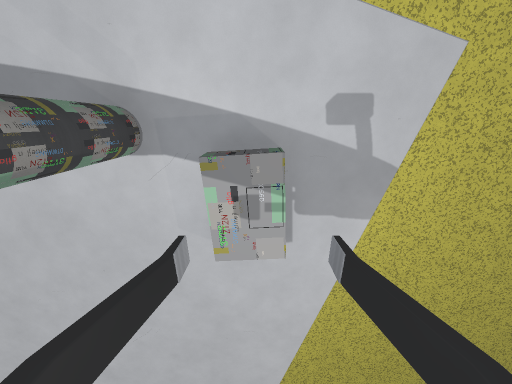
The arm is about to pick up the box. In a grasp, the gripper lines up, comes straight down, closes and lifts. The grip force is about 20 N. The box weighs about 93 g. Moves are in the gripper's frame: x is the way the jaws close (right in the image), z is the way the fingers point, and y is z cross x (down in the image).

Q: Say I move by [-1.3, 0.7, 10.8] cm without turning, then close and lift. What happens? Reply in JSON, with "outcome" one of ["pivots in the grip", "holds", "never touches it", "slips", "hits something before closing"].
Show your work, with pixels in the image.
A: Open fingertips: [207, 199] and [287, 198]
Their height above the table: 0.4 cm
Way in: clear.
The fingers overlap it by 3.2 cm from their tips.
Width at the pads: 8.5 cm
Once gripped, the pads press on it head-on.
Weight: about 93 g
Center of mass: [247, 205], 0.4 cm horizontally from the middle of where it's gripped
The pads can hold that.
Answer: {"outcome": "holds"}
